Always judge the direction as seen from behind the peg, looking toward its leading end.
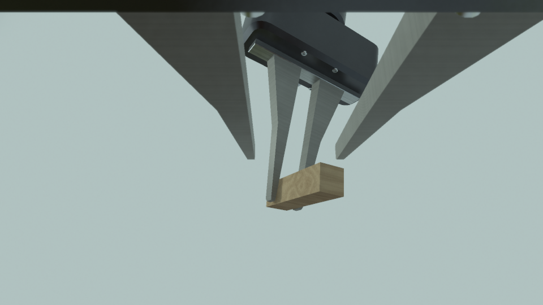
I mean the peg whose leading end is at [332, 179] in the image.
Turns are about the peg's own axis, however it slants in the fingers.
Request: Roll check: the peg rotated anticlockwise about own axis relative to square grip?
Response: no

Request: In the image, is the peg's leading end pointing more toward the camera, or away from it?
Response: toward
